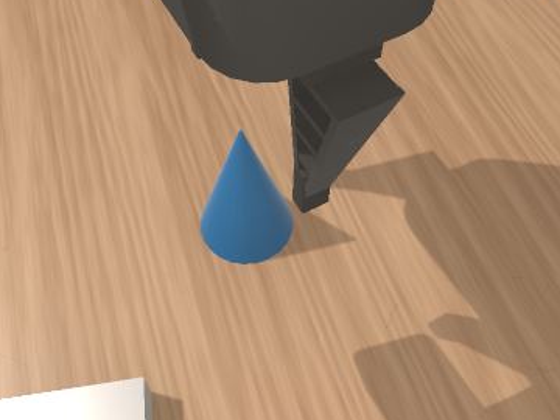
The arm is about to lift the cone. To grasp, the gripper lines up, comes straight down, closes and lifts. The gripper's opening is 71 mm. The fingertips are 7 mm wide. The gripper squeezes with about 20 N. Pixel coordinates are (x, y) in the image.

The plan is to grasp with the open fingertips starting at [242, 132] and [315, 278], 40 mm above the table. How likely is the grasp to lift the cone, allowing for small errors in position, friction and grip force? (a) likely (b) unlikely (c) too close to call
c
